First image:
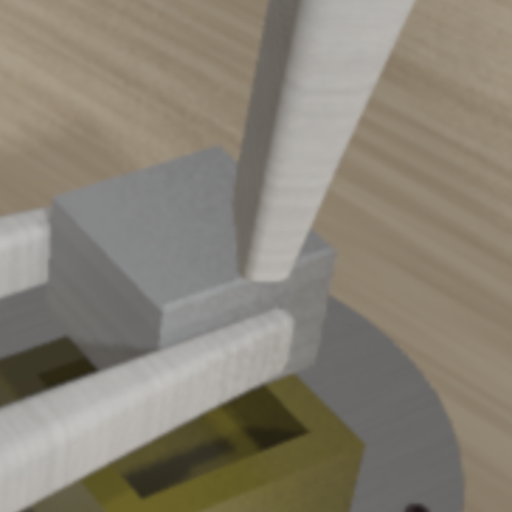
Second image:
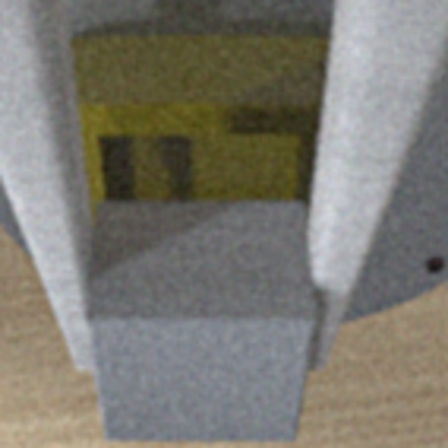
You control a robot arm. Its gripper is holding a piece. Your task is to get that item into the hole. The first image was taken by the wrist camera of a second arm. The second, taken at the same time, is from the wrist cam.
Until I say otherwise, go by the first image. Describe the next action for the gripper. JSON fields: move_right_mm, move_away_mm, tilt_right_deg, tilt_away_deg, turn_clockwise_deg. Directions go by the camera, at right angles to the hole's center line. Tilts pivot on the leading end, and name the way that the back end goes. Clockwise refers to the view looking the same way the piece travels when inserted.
{"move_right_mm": 0.3, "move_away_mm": 0.2, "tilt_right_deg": 0, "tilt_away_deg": 0, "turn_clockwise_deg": 0}
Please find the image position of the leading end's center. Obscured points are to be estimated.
(177, 340)
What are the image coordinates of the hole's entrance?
(171, 403)
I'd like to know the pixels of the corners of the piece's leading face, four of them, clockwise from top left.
(51, 314), (202, 262), (307, 366), (150, 426)
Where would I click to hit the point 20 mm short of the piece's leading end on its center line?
(189, 245)
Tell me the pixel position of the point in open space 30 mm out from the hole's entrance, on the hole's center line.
(188, 266)
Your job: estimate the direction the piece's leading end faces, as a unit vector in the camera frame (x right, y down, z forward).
[-0.03, 0.75, 0.67]
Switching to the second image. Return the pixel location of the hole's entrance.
(200, 207)
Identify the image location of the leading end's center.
(200, 266)
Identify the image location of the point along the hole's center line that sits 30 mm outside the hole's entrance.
(200, 341)
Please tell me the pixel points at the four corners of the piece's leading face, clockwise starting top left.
(102, 201), (299, 201), (285, 323), (116, 323)
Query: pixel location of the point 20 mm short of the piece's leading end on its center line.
(200, 363)
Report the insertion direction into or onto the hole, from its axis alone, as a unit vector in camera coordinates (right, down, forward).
[0.00, -0.84, 0.54]
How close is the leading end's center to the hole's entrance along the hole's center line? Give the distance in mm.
14.5 mm
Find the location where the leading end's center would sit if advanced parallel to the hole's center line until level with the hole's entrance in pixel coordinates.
(200, 206)
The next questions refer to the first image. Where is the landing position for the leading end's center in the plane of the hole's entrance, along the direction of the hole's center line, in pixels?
(169, 403)
